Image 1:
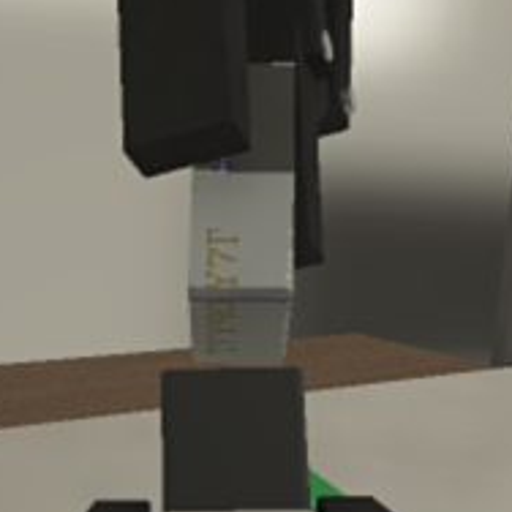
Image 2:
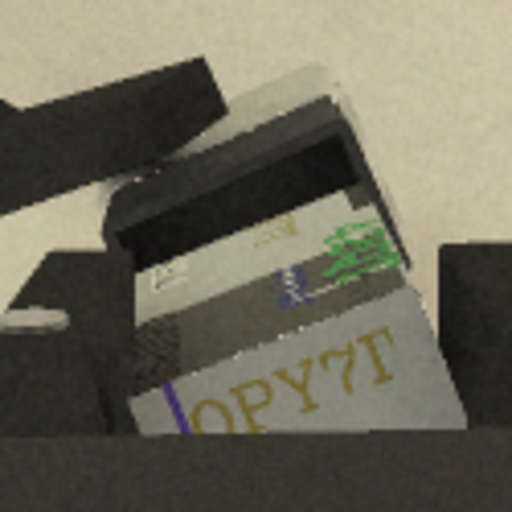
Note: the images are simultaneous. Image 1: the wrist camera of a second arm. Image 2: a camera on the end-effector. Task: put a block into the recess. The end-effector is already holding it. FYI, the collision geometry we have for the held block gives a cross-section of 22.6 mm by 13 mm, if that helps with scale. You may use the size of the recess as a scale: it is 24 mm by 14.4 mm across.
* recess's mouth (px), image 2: (256, 249)
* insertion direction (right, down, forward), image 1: [0.01, 0.94, -0.33]
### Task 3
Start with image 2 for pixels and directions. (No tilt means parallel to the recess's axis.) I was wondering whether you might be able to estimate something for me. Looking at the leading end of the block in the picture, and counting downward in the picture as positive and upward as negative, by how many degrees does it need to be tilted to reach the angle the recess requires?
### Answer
+3.1°
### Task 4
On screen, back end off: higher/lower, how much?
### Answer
Lower, 3.1°
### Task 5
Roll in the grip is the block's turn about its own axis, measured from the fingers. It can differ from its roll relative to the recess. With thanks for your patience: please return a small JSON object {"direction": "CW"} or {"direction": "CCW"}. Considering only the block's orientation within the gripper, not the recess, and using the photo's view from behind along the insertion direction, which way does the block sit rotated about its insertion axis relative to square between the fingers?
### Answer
{"direction": "CCW"}
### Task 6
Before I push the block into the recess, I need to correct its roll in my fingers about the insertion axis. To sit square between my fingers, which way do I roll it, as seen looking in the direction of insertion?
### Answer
Clockwise
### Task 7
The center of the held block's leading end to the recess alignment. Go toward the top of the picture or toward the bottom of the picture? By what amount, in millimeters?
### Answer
up, 1.6 mm
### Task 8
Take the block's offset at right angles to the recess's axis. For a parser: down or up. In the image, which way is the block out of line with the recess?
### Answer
down
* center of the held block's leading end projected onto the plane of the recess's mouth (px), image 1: (242, 411)
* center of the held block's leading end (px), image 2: (272, 293)
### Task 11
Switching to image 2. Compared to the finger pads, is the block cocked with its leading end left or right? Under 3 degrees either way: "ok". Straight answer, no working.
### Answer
ok
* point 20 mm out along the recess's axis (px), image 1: (222, 273)
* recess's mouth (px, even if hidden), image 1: (227, 410)
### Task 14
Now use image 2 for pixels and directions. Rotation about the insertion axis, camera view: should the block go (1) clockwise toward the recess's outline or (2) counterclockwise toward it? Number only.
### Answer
2
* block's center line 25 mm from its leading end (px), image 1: (242, 166)
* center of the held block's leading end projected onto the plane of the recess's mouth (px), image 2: (267, 265)
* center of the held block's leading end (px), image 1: (239, 328)
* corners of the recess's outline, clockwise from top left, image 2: (114, 233), (339, 132), (397, 265), (175, 364)
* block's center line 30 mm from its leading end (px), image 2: (298, 405)
